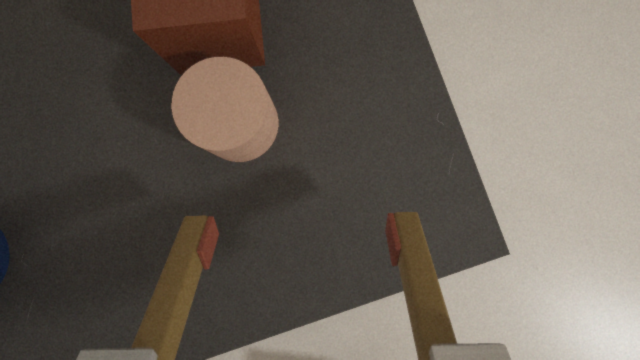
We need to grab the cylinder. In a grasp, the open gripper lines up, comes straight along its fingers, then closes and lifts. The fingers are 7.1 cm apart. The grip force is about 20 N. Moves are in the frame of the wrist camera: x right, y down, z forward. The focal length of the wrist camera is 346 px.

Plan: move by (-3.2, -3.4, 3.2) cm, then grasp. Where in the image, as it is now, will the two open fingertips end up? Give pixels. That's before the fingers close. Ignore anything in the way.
(172, 150) and (311, 147)

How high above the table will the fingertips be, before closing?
1.0 cm

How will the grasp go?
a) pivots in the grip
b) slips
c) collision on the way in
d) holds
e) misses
b

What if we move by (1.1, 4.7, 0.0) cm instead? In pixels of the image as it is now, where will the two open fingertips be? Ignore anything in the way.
(243, 337) and (413, 334)

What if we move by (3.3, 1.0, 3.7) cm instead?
(300, 234) and (435, 232)

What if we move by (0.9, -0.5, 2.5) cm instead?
(249, 208) and (394, 205)

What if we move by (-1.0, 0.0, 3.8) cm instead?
(219, 215) and (353, 213)

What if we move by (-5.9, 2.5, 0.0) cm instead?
(77, 283) and (245, 281)

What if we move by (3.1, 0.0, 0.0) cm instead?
(291, 224) and (461, 221)

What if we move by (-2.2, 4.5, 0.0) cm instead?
(163, 331) and (333, 329)
